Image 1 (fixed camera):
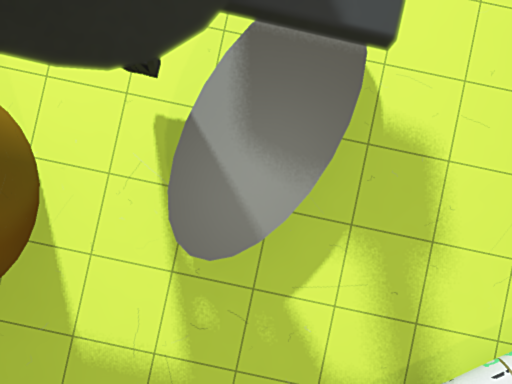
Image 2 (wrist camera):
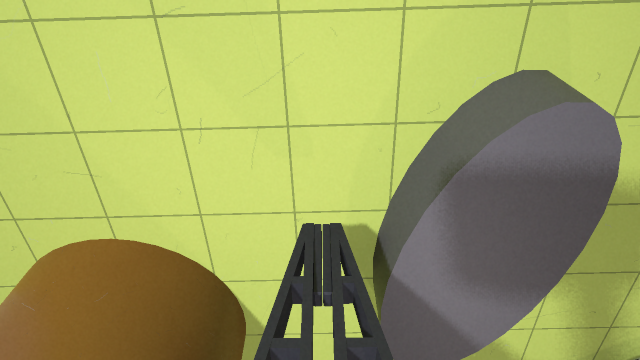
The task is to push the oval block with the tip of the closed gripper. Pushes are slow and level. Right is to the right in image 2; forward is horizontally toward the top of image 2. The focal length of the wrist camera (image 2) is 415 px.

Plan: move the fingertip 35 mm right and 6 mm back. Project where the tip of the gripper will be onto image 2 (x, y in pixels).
(440, 246)

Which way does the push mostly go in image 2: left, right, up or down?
right

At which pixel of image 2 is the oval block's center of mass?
(470, 239)

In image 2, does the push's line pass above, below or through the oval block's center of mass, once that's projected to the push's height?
Through it

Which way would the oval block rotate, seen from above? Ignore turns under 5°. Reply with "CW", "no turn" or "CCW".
no turn

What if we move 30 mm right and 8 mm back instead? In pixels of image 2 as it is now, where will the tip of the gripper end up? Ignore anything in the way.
(423, 250)
